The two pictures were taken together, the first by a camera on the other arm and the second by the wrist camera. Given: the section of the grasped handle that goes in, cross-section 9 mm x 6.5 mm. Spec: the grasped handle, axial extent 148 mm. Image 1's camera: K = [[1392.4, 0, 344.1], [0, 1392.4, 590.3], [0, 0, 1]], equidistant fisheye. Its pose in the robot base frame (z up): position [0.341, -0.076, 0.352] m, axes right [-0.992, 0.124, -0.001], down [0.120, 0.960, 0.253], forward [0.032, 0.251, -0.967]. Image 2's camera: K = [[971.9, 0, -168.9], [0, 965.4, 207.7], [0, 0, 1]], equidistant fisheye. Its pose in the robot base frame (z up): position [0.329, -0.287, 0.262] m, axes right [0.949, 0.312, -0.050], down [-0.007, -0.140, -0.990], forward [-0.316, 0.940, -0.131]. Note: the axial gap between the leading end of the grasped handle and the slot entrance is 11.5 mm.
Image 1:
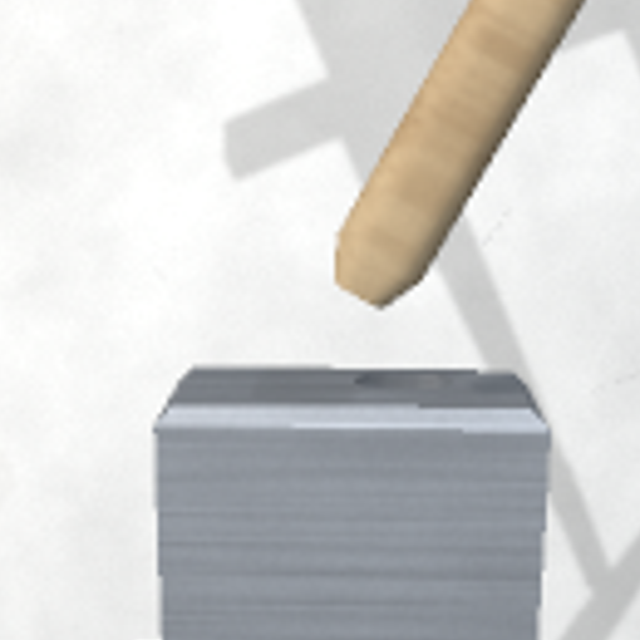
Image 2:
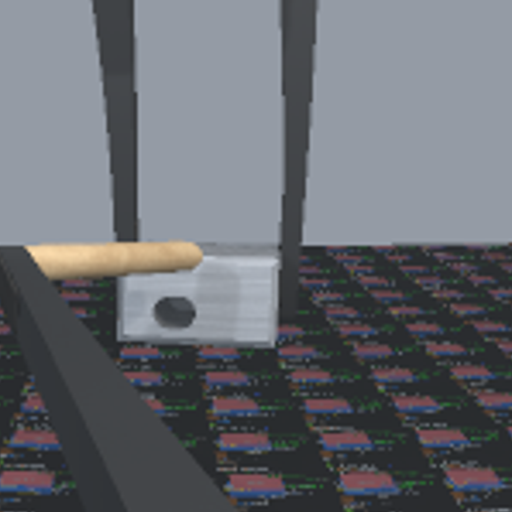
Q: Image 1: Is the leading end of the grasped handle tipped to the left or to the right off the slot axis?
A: left

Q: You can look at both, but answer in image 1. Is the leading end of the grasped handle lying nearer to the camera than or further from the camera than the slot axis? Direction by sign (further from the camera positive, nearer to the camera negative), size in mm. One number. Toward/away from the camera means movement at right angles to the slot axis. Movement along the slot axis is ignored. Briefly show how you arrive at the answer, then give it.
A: Leading end at (359, 294), slot at (403, 380)
Gap along the axis ≈ 11.5 mm
Pushed straight in, it lands at (357, 413)
Its miss has a component of 33.4 px nearer to the camera
Scale that way ≈ 2.27 px/mm
Offset = 33.4 / 2.27 = 14.7 mm
Final answer: -14.7
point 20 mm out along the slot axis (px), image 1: (407, 192)
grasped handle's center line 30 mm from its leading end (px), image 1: (518, 16)
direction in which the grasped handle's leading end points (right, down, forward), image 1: [-0.48, 0.81, 0.34]
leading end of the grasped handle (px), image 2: (192, 255)
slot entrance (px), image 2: (174, 312)
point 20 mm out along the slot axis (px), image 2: (164, 324)
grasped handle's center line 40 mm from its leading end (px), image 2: (80, 261)
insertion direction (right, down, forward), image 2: [0.44, -0.02, 0.90]
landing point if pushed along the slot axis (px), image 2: (196, 252)

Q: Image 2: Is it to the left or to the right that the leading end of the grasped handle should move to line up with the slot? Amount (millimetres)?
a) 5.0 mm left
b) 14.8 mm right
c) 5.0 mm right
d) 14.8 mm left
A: a
